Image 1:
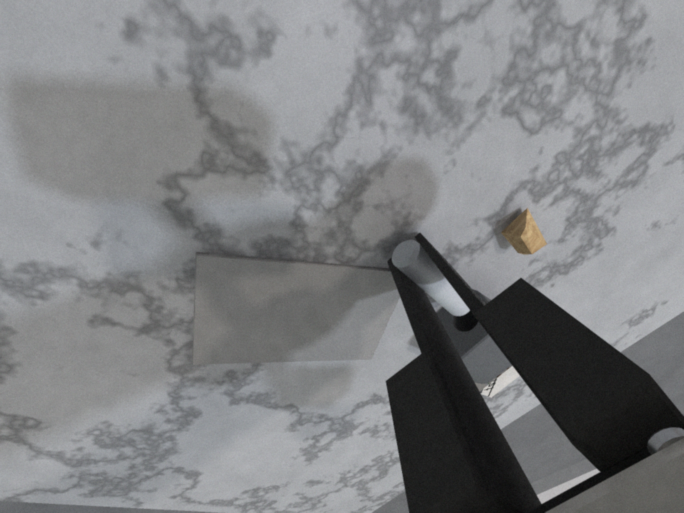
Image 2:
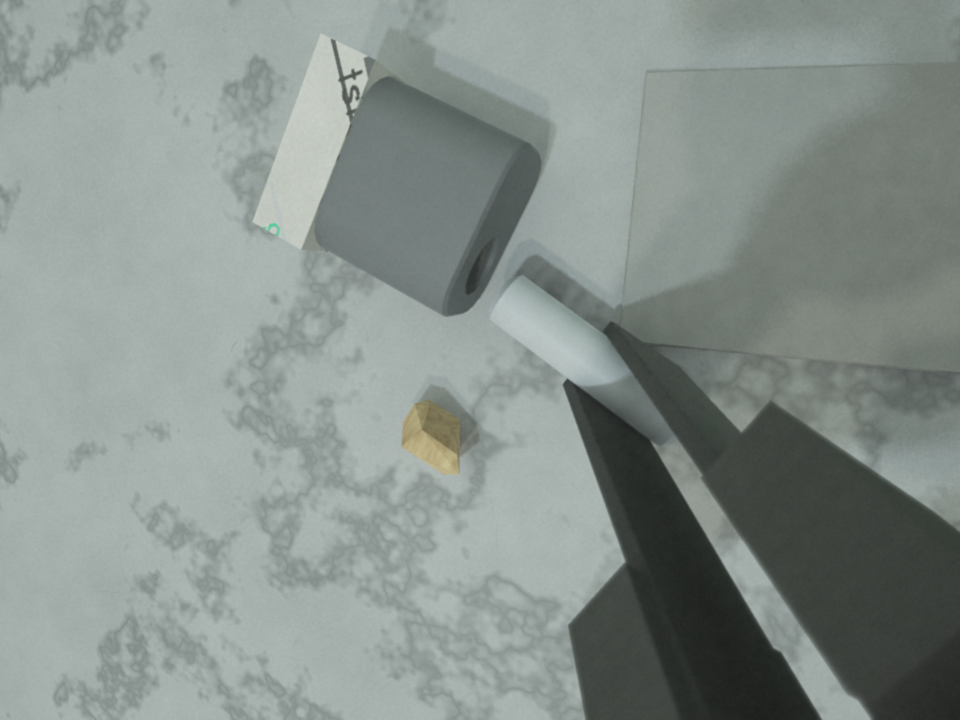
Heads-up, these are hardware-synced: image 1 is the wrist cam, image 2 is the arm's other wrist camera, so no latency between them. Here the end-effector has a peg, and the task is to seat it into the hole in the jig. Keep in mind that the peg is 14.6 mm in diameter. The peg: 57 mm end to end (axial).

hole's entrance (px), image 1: (465, 316)
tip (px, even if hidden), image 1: (461, 304)
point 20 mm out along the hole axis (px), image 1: (444, 305)
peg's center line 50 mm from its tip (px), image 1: (412, 259)
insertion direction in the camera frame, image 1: [0.75, 0.41, 0.51]
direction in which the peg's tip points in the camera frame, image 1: [0.66, 0.51, 0.55]
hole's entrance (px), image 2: (482, 266)
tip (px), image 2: (501, 294)
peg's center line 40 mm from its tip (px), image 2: (625, 385)
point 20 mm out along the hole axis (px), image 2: (548, 302)
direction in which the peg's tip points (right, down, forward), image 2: [-0.78, -0.60, 0.15]
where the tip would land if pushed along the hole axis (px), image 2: (477, 280)
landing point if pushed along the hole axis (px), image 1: (468, 309)
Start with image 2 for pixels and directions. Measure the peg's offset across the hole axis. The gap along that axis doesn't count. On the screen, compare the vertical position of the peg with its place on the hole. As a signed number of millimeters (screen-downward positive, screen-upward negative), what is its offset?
+3.9 mm
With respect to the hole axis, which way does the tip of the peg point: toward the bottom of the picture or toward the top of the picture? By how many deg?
up, 7.9°
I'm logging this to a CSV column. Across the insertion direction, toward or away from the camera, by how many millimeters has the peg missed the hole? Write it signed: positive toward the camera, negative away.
-2.5
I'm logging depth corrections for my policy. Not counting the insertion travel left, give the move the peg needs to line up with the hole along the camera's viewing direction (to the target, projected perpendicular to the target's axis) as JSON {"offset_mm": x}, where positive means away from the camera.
{"offset_mm": -2.5}
